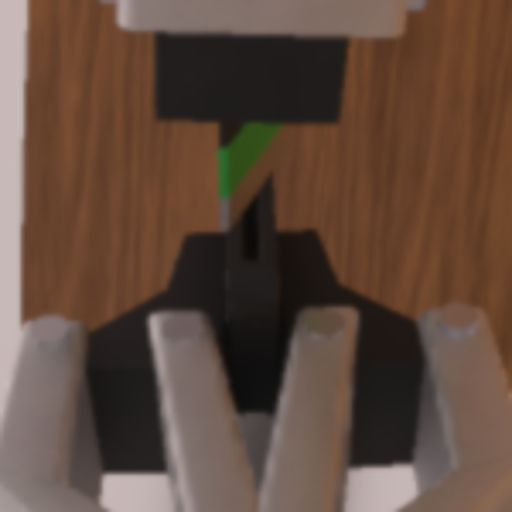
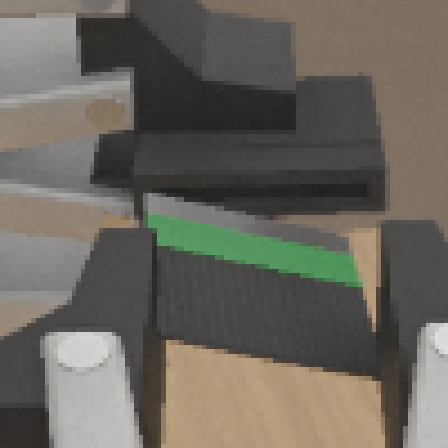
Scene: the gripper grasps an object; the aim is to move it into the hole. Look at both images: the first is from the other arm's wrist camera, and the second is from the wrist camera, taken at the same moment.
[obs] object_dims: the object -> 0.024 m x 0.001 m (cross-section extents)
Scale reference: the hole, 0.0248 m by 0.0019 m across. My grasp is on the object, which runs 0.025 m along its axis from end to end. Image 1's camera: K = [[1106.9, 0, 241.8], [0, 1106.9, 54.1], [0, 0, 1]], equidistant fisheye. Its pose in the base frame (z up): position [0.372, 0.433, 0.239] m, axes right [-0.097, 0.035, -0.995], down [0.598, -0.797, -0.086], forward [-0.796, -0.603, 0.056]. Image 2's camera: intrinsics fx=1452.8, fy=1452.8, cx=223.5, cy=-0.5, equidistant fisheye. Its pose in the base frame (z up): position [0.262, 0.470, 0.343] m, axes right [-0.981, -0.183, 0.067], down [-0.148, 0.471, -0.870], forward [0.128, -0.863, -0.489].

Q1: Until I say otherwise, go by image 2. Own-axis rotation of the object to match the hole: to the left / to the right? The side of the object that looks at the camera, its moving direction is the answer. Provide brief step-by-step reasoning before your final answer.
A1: Across its leading end, its midline runs from [144, 195] to [346, 239]
Matched to the hole, that would run from [140, 226] to [353, 209]
So it's rolled about 20° to the right
Final answer: Left
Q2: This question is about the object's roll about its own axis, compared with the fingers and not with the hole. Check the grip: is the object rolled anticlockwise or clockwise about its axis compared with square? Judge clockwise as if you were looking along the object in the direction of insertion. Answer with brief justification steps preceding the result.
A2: Across its leading end, its midline runs from [144, 195] to [346, 239]
Square in the fingers, that would run from [140, 227] to [353, 208]
So it's rolled about 20° clockwise
Final answer: Clockwise
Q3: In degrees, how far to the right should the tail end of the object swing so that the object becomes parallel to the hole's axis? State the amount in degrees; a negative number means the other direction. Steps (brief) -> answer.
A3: Leading end at [247, 218]
20 mm back along its center line: [268, 326]
If it were straight, that would be at [248, 327]
The difference has a component of 20.5 px to the right
At about 9.97 px/mm, that's 20.5 / 9.97 = 2.1 mm
Its tail end leans asin(2.1 / 20) = 6° that way, so its leading end points to the left
Final answer: -6
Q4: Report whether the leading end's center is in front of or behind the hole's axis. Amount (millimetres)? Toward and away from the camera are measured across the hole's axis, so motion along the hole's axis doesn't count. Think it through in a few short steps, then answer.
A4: Image 2: leading end at [247, 218], hole at [260, 194]
Image 1: leading end at [259, 181], hole at [249, 196]
Let g be the gap along the axis, d the offset away from image 2's camera, and s the offset to the right in image 2
s ≈ -1.5 mm
In image 2 it looks 2.7 mm out along the axis: 0.54 g + 0.84 d + 0.01 s = 2.7
In image 1 it looks 1.8 mm out along the axis: 0.83 g - 0.01 d + 0.56 s = 1.8
Solving: g = 3.2 mm, d = 1.2 mm
Final answer: Behind, 1.2 mm
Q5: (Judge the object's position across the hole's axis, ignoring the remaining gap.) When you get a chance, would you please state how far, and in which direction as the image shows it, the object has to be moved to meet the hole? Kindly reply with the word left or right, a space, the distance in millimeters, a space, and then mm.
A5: right 1.5 mm
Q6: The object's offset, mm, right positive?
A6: -1.5 mm
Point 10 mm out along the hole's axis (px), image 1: [247, 126]
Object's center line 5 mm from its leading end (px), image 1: [258, 143]
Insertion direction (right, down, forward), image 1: [0.03, 0.89, 0.45]
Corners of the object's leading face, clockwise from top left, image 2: [146, 191], [348, 236], [345, 243], [143, 199]
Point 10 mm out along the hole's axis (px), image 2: [261, 243]
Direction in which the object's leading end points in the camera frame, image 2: [-0.09, -0.42, 0.90]
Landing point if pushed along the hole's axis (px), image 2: [247, 203]
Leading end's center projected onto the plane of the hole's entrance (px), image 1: [260, 203]
